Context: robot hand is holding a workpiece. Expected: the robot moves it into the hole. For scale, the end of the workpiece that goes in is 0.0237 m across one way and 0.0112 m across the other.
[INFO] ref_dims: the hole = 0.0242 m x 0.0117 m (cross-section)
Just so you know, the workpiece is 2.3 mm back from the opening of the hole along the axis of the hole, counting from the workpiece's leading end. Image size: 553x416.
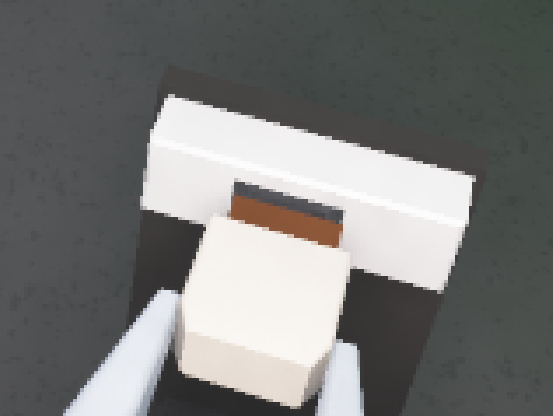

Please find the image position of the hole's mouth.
(285, 213)
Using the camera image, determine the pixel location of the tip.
(285, 226)
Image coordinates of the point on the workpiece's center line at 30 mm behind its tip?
(254, 331)
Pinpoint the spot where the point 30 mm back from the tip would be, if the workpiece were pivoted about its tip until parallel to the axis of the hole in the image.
(254, 331)
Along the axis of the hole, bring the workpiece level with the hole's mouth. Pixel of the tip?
(287, 219)
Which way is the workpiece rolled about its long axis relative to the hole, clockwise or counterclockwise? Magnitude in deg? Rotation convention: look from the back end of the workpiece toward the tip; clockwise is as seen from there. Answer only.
0 deg
